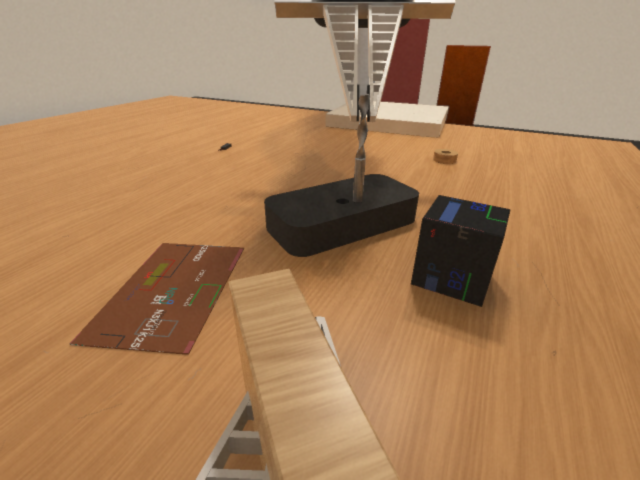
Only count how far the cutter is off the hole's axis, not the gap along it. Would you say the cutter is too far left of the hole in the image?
No
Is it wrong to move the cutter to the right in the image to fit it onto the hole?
Yes
